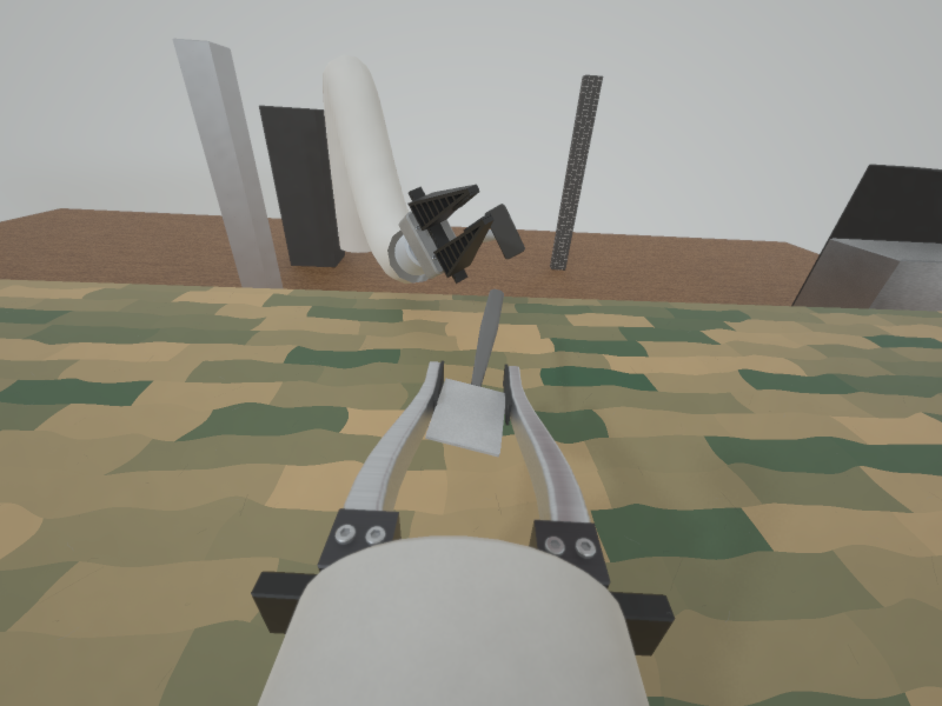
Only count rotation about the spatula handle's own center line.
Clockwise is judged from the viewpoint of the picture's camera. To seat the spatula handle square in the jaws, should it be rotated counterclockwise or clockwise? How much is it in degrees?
counterclockwise, 9 deg
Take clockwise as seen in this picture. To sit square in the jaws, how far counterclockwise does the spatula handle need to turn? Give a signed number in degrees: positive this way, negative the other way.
9
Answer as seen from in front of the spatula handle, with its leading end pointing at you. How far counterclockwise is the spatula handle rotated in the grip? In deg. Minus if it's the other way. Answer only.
9
